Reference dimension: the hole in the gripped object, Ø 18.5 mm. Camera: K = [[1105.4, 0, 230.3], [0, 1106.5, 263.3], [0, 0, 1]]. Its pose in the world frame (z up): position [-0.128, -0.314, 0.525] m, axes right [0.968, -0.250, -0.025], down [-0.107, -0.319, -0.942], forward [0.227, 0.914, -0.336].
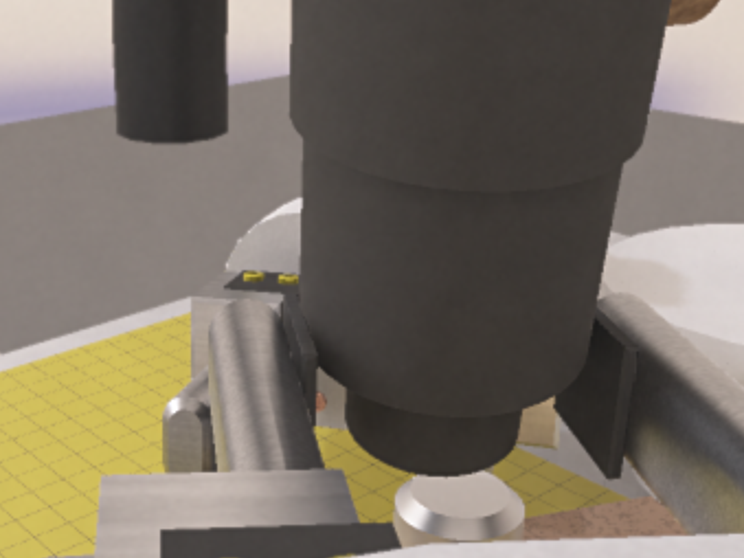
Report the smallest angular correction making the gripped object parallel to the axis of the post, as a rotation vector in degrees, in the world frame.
[-11, 2, 0]
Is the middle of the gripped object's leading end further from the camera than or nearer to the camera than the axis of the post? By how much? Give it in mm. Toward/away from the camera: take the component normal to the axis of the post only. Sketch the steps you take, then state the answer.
Bottom at (430, 420), post at (459, 491)
Gap along the axis ≈ 11.1 mm
Pushed straight on, it lands at (427, 494)
Its miss has a component of 6.2 px nearer to the camera
Scale that way ≈ 3.94 px/mm
Offset = 6.2 / 3.94 = 1.6 mm
Answer: nearer, 1.6 mm
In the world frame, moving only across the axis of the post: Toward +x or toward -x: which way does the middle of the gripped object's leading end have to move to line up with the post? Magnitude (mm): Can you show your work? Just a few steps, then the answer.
Move to the right ≈ 4.2 mm, along [0.90, -0.44, 0.00]
Move further from the camera ≈ 1.6 mm, along [0.44, 0.90, 0.00]
x: 4.2 × 0.9 + 1.6 × 0.44 = 4.5 mm
Answer: +x, 4.5 mm
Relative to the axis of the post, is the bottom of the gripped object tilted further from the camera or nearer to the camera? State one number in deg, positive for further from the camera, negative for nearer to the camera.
11
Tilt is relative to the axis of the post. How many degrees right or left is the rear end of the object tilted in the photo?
3° right.
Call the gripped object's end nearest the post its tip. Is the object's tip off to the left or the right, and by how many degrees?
The left, 3°
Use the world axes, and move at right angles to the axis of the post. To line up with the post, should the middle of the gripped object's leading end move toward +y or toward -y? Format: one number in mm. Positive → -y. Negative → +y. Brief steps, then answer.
Move to the right ≈ 4.2 mm, along [0.90, -0.44, 0.00]
Move further from the camera ≈ 1.6 mm, along [0.44, 0.90, 0.00]
y: 4.2 × -0.44 + 1.6 × 0.9 = -0.4 mm
Answer: 0.4
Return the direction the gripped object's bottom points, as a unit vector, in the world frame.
[0.04, 0.20, -0.98]
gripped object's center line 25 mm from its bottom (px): (447, 254)
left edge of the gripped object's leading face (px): (345, 410)
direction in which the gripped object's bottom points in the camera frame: [0.01, 0.86, 0.52]
